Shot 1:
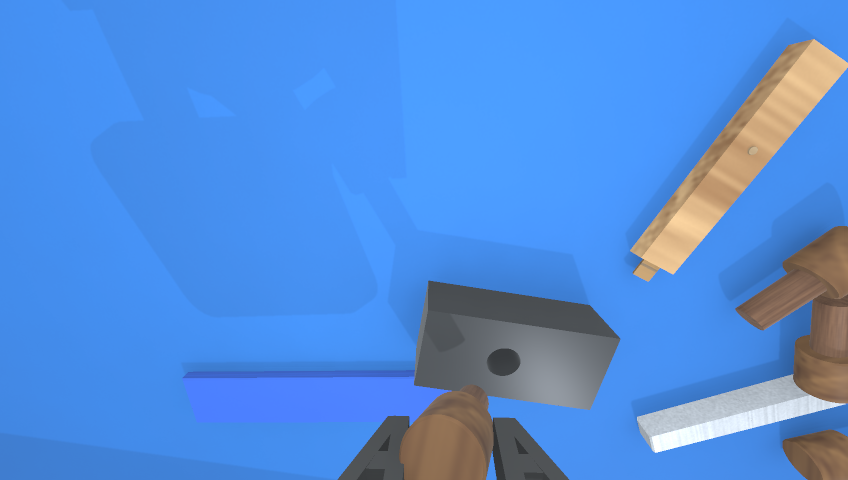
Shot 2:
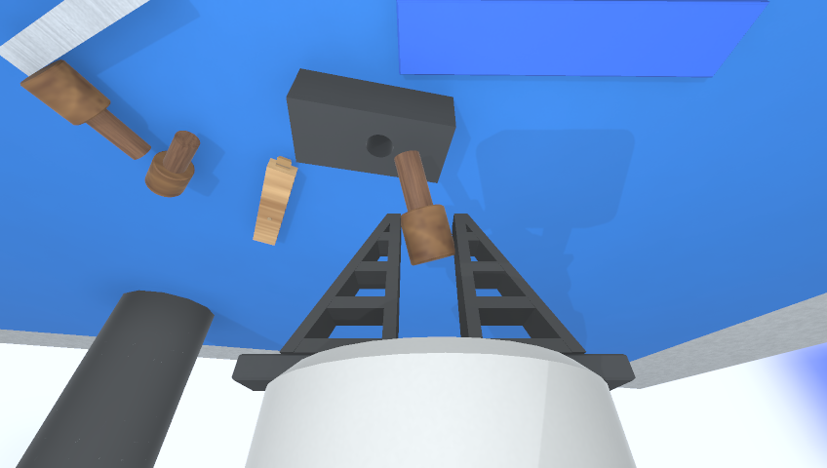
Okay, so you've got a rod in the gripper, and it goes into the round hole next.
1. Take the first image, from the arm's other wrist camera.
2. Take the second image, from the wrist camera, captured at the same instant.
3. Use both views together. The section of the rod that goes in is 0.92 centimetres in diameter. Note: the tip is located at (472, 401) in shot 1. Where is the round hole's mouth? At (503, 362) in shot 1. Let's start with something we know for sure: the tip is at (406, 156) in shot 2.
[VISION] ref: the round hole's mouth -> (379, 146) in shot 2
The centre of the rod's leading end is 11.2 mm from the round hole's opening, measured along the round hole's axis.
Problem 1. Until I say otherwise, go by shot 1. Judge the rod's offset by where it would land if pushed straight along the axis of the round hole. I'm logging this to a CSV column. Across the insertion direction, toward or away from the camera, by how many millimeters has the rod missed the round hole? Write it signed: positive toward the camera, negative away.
-1.9
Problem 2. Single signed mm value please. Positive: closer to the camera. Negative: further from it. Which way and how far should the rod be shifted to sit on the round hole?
1.9
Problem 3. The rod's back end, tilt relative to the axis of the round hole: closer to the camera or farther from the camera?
Closer
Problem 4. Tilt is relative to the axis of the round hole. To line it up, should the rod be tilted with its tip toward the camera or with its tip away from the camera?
Tilt it 32.2° with its tip toward the camera.
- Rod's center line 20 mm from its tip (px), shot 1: (459, 427)
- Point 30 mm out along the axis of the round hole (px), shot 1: (531, 452)
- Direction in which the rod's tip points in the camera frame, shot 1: [0.29, 0.17, 0.94]
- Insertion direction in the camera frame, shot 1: [0.02, -0.33, 0.94]
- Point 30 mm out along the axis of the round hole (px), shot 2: (371, 203)
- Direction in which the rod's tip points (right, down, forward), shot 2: [-0.25, -0.96, 0.11]
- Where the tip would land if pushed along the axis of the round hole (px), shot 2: (407, 137)
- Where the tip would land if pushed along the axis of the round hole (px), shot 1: (468, 373)
